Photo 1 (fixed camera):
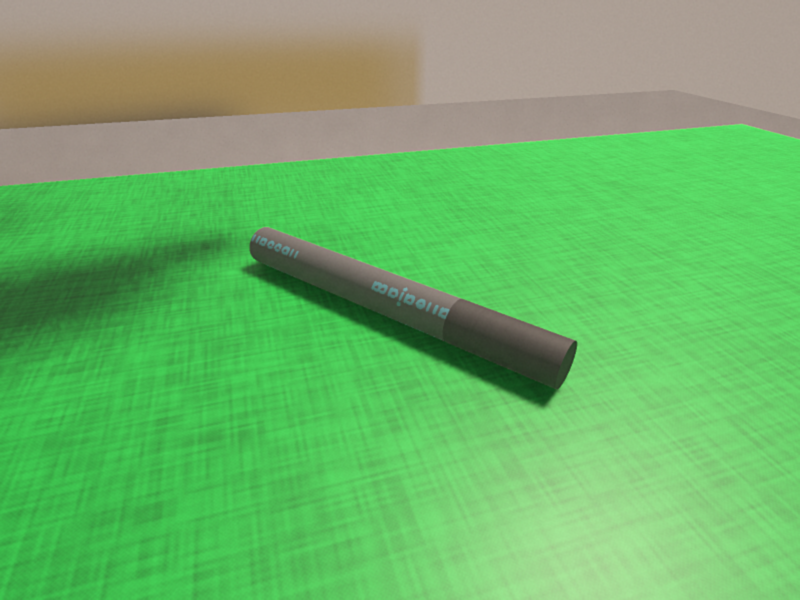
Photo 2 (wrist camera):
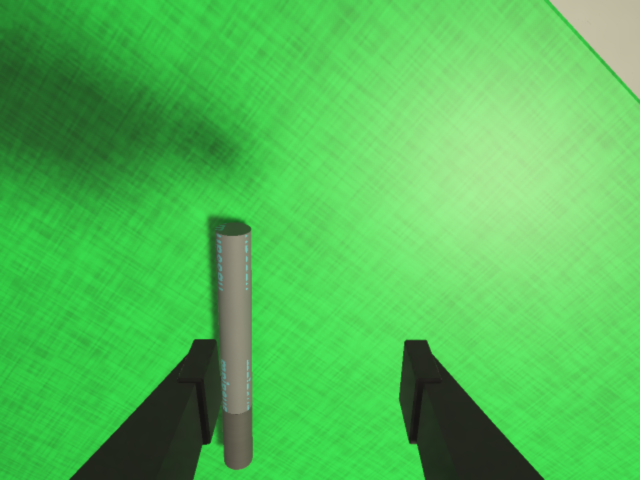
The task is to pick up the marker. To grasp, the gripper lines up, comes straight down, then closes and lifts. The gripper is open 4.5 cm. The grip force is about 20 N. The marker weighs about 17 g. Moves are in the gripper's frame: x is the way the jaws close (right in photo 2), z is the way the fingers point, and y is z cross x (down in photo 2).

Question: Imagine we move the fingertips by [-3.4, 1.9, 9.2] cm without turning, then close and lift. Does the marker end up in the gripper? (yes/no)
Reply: no
